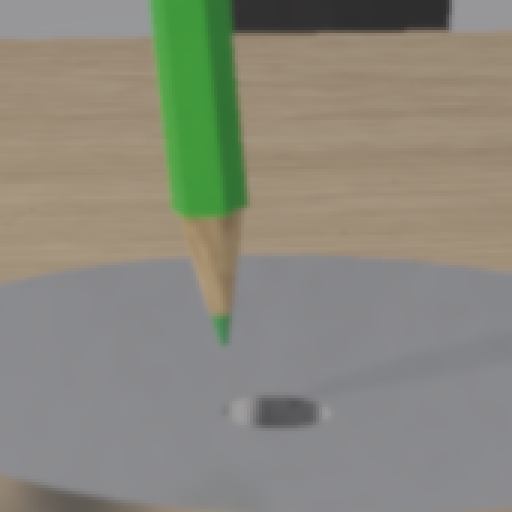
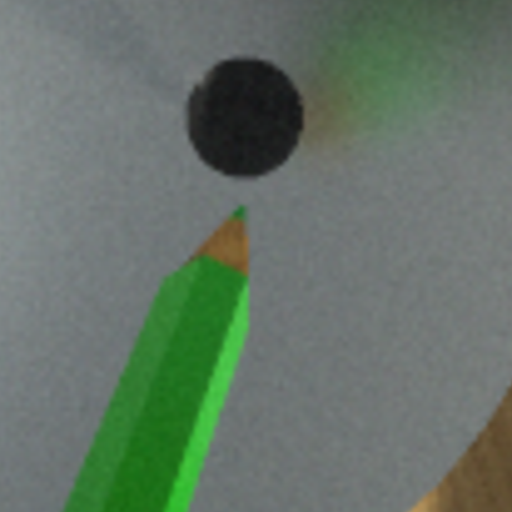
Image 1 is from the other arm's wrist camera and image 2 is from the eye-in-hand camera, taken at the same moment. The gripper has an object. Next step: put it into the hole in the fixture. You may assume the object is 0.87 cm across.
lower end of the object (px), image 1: [224, 344]
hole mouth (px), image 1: [276, 411]
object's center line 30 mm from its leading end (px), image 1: [197, 80]
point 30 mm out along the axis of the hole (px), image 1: [282, 149]
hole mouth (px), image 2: [244, 117]
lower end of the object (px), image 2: [241, 209]
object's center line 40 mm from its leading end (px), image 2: [137, 481]
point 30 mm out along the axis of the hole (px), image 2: [156, 244]
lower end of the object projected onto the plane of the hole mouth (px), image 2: [261, 176]
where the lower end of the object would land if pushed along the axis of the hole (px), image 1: [223, 413]
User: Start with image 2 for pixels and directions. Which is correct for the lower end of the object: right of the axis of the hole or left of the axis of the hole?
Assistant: right
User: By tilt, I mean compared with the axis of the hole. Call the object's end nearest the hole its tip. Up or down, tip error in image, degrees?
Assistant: Up 6°
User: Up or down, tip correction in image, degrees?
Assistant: Down 6°
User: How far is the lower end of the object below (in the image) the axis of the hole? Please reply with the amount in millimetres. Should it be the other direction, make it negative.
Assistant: 5.8
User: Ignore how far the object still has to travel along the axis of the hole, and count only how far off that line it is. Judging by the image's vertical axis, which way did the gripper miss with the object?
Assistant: Down
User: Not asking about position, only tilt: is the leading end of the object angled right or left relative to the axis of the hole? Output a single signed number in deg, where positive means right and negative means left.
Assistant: -3
